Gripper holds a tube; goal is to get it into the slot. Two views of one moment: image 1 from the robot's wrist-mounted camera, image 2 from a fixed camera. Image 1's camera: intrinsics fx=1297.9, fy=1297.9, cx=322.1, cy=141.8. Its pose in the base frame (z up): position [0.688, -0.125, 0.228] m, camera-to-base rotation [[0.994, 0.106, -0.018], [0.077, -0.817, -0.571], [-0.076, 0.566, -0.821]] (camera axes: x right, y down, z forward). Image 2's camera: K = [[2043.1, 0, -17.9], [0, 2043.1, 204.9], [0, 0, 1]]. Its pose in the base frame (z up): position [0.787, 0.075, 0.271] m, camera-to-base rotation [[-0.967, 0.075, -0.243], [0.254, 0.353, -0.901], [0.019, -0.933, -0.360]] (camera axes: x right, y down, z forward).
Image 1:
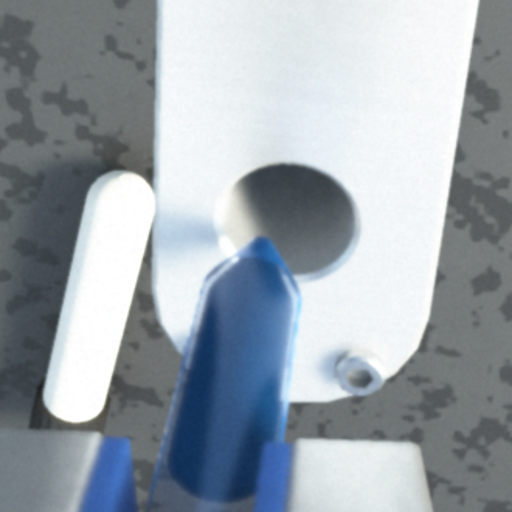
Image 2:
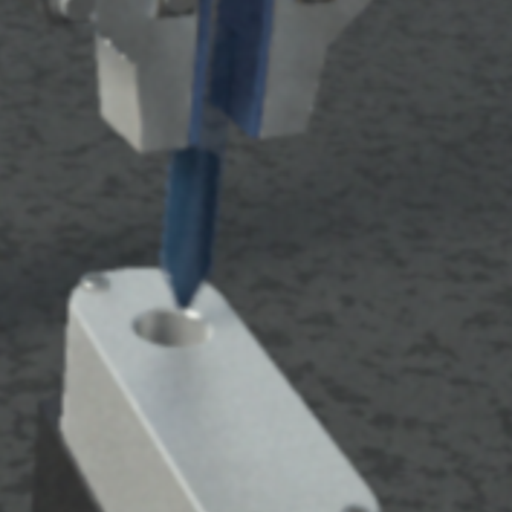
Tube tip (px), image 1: (261, 246)
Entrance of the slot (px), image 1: (287, 224)
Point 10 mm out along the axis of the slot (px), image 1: (276, 294)
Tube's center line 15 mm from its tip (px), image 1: (239, 359)
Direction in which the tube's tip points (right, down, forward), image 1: [0.07, -0.50, 0.86]
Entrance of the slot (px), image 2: (172, 327)
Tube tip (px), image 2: (182, 311)
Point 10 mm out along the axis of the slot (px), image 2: (177, 269)
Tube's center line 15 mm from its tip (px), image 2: (190, 224)
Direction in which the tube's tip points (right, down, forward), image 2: [-0.04, 0.90, 0.43]
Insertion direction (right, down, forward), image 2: [-0.04, 0.90, 0.43]
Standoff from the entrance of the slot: 1.9 mm
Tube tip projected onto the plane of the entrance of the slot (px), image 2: (181, 322)
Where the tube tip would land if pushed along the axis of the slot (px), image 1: (263, 233)

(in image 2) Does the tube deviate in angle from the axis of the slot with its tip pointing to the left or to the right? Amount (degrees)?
0 deg

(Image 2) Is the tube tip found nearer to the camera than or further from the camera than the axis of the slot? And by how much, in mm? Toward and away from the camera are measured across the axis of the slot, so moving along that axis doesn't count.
1.9 mm further

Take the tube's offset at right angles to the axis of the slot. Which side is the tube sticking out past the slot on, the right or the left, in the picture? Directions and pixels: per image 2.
right

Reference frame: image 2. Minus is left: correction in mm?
-1.4 mm

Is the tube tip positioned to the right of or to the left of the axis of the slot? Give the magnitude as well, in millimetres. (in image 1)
1.9 mm left
